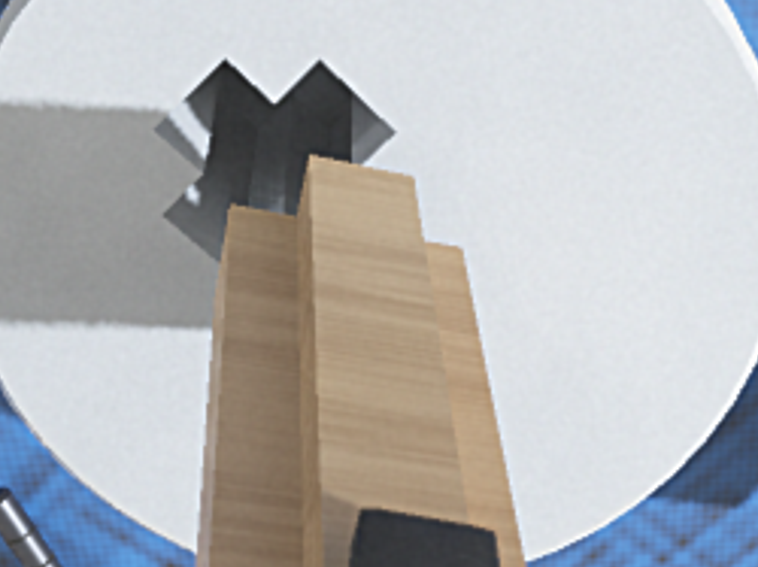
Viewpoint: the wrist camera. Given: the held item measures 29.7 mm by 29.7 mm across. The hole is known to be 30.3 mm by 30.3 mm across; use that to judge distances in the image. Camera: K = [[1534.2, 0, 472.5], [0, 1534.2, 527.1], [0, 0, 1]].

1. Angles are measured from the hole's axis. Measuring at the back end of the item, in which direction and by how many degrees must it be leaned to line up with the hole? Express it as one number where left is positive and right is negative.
+2.2°

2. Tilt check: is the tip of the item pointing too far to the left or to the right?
left

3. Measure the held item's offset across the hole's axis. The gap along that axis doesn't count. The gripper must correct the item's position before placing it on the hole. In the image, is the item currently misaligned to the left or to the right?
To the right

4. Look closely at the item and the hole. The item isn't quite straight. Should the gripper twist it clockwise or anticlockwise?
clockwise

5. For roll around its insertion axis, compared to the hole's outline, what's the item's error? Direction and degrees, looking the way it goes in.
Counterclockwise 32.7°

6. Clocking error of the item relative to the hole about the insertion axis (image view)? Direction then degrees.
CCW 32.7 deg

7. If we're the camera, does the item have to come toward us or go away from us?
toward us

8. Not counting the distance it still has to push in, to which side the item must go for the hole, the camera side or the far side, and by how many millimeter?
To the camera side, 7.5 mm.

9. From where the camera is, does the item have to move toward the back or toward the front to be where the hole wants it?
front
